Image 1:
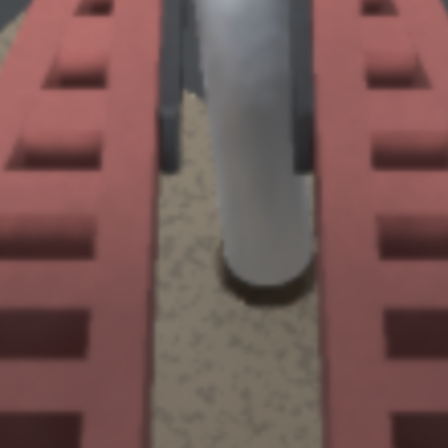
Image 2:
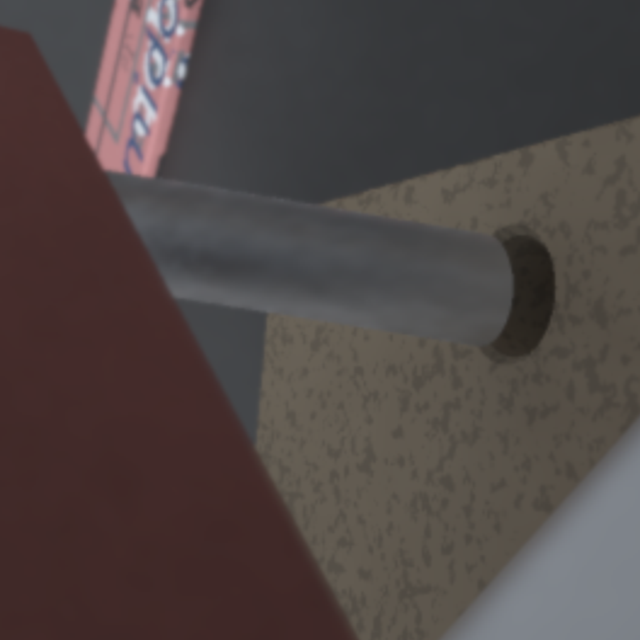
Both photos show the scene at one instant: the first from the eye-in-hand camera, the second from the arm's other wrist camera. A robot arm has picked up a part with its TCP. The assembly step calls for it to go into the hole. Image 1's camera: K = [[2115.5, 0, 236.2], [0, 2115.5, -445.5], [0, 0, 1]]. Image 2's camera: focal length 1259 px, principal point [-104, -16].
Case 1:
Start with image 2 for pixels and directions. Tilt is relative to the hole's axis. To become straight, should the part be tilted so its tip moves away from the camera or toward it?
It should be tilted so its tip moves away from the camera.
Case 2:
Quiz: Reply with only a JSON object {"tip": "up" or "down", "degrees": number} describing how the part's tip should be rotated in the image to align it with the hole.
{"tip": "down", "degrees": 3}
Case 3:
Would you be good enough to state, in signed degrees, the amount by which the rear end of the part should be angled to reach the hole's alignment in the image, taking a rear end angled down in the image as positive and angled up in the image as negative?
-3°
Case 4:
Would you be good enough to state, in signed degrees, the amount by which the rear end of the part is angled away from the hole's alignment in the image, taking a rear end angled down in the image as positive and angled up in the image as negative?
+3°
